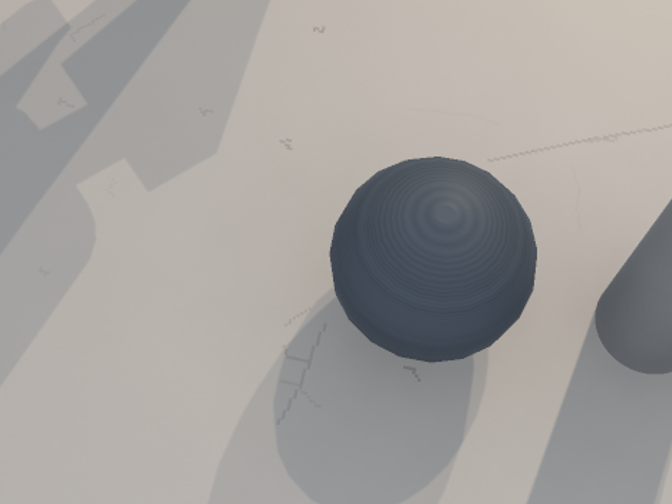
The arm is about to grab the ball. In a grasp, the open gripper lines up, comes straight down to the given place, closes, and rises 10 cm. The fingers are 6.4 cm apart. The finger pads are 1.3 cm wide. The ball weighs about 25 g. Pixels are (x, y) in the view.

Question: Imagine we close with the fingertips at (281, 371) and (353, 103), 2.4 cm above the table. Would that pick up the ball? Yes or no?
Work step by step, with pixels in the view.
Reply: Way in: clear.
The fingers overlap it by 0.9 cm from their tips.
They meet a corner or a slope.
That's too steep for friction to hold.
Answer: No
